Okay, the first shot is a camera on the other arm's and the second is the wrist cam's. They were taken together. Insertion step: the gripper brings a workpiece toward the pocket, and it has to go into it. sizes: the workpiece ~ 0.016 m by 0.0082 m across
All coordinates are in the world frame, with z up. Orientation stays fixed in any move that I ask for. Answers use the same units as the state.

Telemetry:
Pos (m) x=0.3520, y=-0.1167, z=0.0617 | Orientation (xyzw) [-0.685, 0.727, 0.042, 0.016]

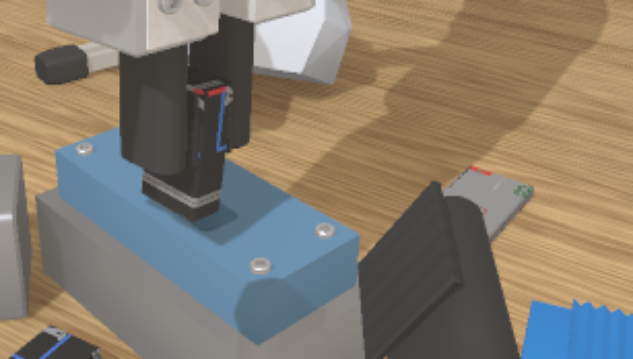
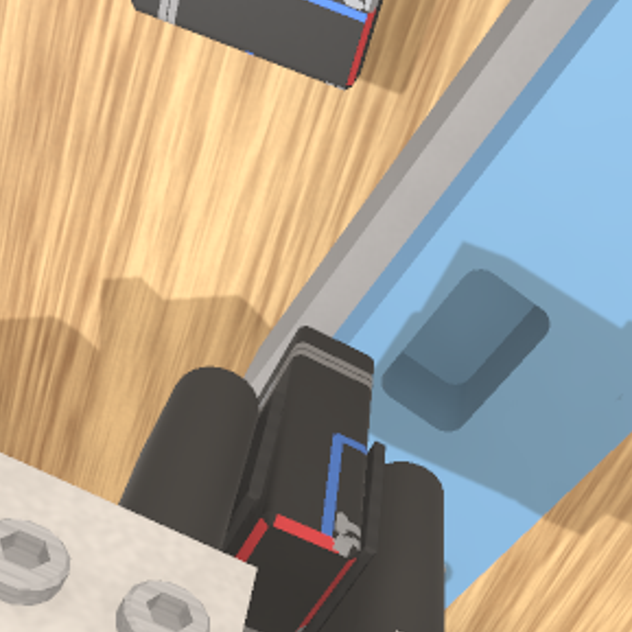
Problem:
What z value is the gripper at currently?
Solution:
0.0617 m
